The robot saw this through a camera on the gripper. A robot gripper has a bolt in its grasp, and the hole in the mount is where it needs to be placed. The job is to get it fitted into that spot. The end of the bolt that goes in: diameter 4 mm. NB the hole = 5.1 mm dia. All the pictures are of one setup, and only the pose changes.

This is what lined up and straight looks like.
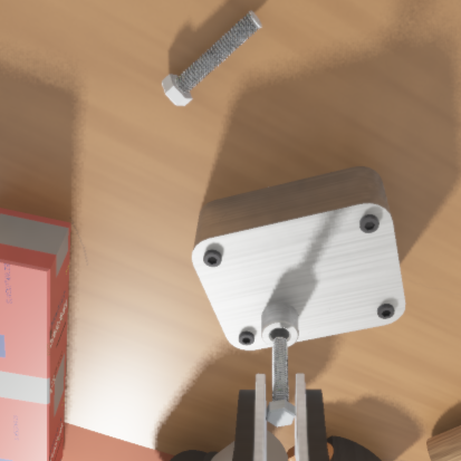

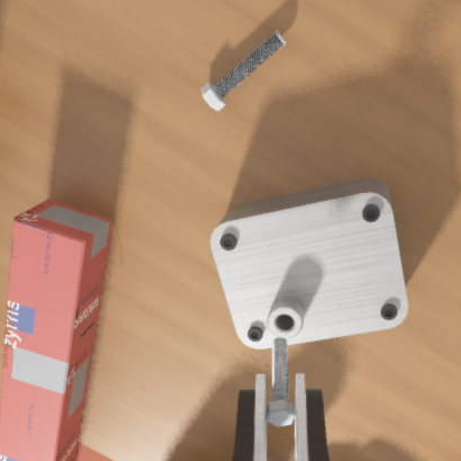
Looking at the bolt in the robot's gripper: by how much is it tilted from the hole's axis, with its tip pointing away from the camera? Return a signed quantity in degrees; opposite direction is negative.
-15
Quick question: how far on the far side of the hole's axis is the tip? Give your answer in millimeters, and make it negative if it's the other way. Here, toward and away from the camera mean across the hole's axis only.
0
